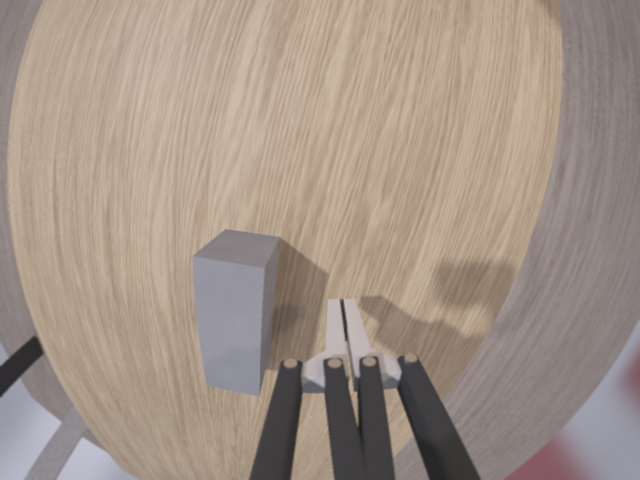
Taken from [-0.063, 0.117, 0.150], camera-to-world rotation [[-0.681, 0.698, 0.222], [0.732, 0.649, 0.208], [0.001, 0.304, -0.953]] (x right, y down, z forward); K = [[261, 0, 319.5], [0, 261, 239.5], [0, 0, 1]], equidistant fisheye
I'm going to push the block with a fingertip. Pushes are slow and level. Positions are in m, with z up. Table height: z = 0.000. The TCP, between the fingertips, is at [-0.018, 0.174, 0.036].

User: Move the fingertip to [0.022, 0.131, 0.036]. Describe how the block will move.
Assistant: It slides, and turns counterclockwise by about 25° (seen from above).

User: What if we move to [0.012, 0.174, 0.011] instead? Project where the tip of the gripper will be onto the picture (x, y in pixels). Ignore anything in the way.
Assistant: [305, 314]

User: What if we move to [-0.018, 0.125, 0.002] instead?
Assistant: [277, 226]

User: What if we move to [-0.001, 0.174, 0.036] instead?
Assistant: [319, 325]

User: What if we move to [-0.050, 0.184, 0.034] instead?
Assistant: [399, 274]

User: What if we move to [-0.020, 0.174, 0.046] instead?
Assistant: [346, 315]

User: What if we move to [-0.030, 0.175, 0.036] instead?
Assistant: [361, 292]

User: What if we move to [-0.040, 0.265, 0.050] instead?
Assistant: [468, 371]
